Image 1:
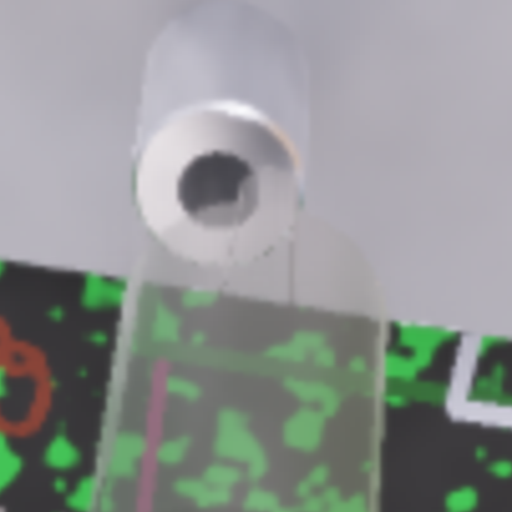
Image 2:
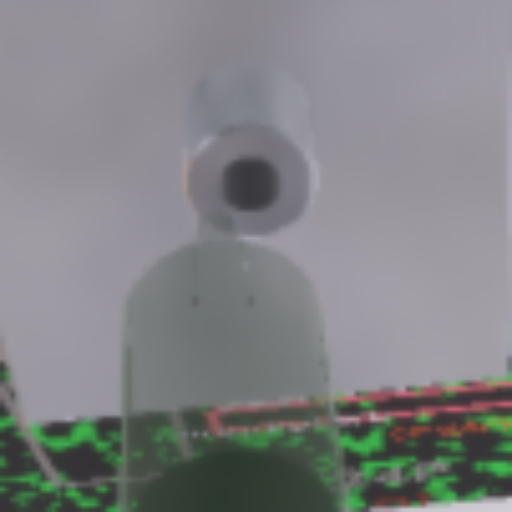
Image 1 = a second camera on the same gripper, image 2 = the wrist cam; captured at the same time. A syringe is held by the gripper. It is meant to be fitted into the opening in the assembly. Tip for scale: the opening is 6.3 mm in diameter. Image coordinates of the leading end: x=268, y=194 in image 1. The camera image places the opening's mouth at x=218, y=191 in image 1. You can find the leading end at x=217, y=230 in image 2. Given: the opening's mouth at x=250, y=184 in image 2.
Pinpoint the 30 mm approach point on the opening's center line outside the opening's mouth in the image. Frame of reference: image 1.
x=192, y=481
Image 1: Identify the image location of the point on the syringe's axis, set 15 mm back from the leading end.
x=253, y=331
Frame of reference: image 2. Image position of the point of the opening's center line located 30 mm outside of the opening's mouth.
x=256, y=379
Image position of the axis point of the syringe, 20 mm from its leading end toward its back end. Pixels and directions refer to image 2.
x=225, y=360
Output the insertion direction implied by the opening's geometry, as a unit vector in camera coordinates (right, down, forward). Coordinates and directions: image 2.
[-0.02, -0.72, 0.70]
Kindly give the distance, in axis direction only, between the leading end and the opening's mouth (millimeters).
3.3
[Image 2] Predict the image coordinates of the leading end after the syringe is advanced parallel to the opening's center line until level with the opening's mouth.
x=217, y=211
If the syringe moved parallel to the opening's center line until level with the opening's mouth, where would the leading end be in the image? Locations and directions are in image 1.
x=270, y=165
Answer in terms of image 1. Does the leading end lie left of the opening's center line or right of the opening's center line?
Right
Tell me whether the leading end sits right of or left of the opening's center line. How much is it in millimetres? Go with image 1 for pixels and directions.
3.8 mm right
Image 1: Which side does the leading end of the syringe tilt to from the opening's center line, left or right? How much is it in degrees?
2° right
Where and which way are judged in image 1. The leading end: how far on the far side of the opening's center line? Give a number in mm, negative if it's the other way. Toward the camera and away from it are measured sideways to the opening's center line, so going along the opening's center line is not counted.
-2.4
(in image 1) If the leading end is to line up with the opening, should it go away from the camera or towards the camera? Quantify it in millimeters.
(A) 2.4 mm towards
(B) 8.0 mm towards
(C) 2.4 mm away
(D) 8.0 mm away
C
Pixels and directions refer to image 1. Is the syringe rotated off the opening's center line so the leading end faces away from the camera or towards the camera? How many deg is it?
1° away
